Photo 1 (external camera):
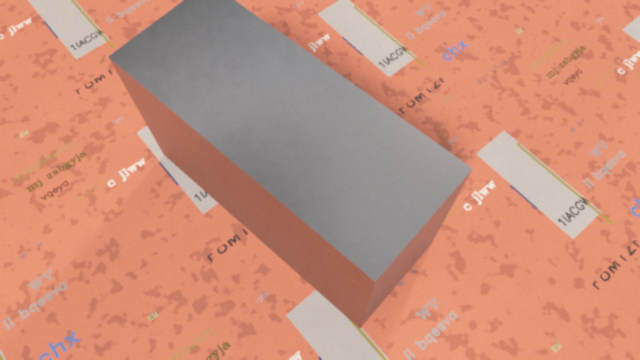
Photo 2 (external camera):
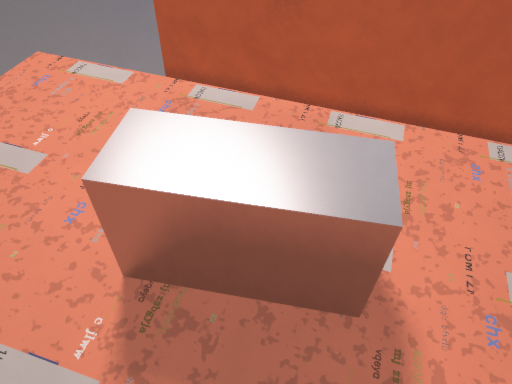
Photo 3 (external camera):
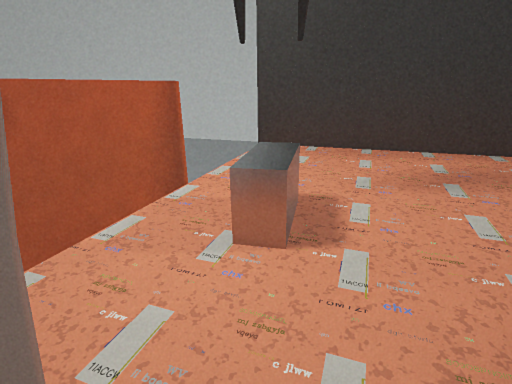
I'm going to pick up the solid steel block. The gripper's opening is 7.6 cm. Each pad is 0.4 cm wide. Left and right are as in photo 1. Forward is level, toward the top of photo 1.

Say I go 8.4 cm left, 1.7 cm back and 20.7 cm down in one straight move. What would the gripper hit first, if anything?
Nothing
